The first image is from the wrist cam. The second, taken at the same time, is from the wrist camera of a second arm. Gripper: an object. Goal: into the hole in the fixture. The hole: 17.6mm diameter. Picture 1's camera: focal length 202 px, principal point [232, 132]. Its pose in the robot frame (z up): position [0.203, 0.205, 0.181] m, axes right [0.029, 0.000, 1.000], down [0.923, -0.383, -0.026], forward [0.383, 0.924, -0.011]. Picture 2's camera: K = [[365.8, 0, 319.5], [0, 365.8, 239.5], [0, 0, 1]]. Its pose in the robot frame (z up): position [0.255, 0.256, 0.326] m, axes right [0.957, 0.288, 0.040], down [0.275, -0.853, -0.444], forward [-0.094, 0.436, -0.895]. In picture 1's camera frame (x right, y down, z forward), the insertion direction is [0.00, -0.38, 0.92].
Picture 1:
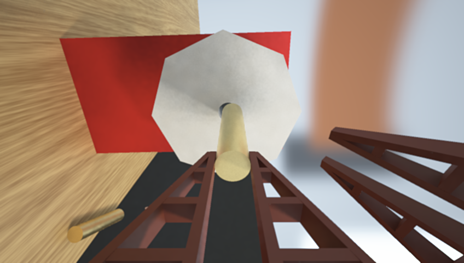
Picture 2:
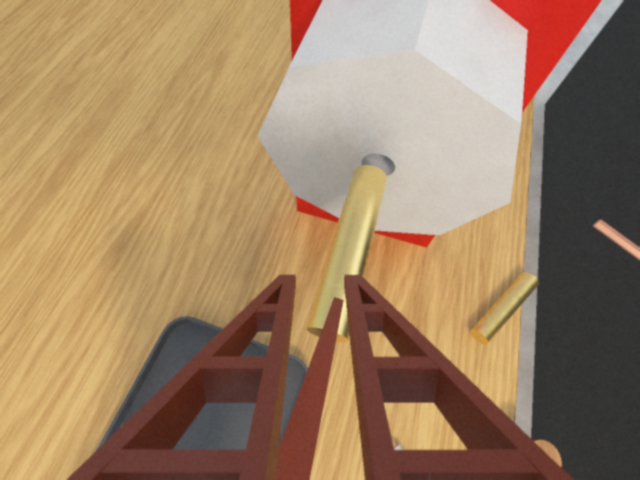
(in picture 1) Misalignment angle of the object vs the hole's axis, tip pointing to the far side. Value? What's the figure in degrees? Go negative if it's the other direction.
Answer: -1

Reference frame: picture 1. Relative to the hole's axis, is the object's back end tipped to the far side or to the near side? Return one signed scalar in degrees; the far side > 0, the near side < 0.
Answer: 1

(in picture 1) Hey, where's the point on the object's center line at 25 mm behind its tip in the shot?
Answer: [232, 124]

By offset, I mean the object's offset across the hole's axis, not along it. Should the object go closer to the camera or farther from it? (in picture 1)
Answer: Farther

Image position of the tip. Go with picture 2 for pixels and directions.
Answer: [369, 176]

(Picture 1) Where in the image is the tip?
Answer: [232, 113]

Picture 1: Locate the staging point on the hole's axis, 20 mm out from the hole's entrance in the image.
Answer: [227, 119]

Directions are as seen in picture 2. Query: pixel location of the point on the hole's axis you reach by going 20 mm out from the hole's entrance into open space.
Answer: [369, 196]

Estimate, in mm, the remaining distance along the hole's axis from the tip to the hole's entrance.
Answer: 11.1 mm

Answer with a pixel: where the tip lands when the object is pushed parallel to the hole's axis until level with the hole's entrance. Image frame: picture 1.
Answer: [232, 109]

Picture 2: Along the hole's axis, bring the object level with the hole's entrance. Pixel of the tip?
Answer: [374, 159]

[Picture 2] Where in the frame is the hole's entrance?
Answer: [378, 165]

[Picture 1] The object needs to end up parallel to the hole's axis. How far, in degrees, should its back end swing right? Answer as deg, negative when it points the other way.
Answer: 0

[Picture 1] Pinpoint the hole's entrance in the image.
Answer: [228, 112]

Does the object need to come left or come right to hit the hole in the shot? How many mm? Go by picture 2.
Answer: Right, 2.4 mm

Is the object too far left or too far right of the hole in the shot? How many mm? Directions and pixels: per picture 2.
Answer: Left, 2.4 mm
